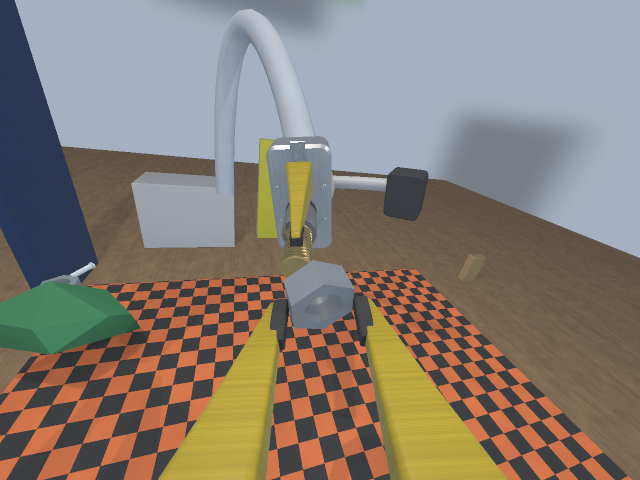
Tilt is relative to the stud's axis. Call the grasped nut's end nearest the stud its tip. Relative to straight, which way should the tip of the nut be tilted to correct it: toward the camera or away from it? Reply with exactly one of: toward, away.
away
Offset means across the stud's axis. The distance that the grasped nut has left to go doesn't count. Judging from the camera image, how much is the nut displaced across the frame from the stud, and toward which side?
10.6 mm toward the right
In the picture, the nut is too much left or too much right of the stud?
Too much right
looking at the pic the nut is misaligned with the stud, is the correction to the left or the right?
to the left
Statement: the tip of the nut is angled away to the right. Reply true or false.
false
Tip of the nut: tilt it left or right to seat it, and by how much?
Right by 17°
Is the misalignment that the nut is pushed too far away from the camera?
No
